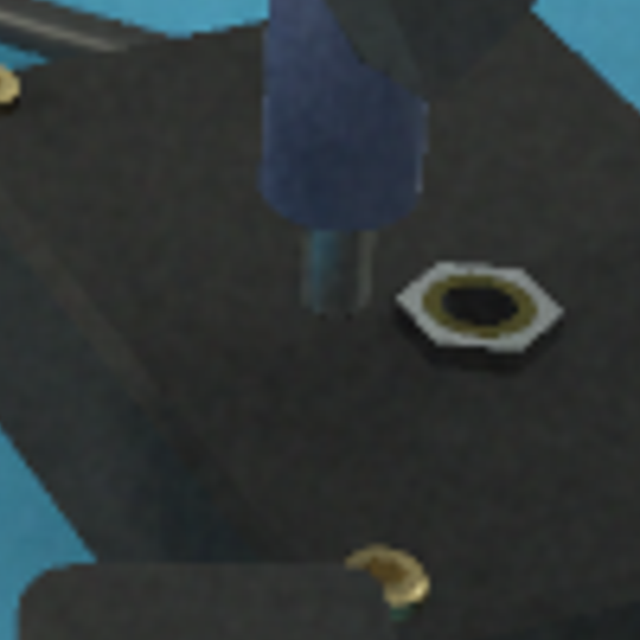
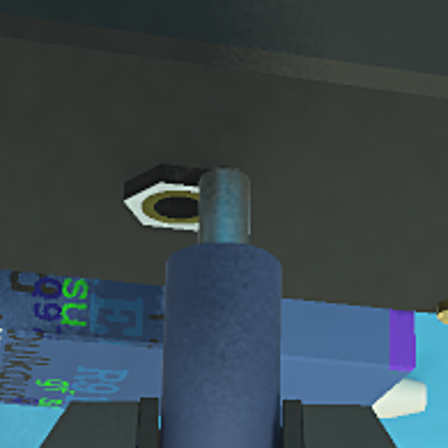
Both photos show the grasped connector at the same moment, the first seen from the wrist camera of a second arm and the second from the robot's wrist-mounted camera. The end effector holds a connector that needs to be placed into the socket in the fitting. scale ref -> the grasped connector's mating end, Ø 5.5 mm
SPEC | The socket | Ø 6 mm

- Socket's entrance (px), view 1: (479, 305)
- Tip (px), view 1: (333, 304)
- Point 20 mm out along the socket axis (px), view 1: (506, 86)
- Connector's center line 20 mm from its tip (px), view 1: (346, 86)
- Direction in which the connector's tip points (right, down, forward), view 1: [0.02, 0.82, 0.57]
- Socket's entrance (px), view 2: (179, 207)
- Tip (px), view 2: (225, 174)
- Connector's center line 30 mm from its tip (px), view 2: (220, 439)
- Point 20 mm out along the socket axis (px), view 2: (175, 372)
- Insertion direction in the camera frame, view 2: [0.02, -0.97, 0.25]
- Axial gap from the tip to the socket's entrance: 1 mm
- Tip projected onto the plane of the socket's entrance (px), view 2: (225, 165)
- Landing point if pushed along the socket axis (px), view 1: (331, 316)
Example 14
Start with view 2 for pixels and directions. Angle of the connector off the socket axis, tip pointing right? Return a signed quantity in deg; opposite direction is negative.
0
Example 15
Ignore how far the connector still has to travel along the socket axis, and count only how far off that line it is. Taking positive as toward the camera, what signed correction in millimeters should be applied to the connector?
-11 mm
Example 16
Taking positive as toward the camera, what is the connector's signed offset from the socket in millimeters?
+11 mm
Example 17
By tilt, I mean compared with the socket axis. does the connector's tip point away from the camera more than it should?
yes
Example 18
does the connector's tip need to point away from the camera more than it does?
no
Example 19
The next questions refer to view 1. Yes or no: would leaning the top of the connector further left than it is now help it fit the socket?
no
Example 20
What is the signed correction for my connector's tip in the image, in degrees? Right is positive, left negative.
-2°
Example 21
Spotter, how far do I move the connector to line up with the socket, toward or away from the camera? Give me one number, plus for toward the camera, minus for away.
-4 mm
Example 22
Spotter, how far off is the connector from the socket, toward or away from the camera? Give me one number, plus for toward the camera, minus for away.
+4 mm
